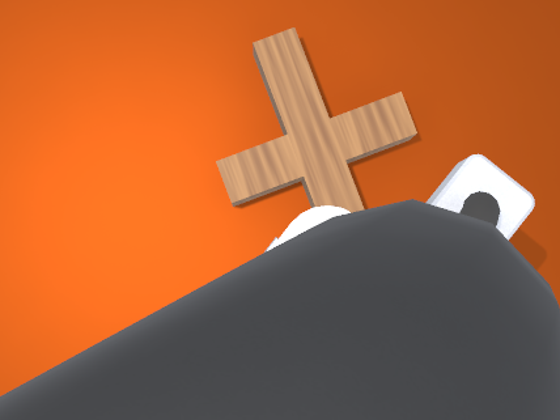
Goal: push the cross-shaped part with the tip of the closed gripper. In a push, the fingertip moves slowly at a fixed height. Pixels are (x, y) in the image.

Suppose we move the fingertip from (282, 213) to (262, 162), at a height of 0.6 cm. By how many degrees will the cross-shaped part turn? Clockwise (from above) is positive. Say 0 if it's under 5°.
20
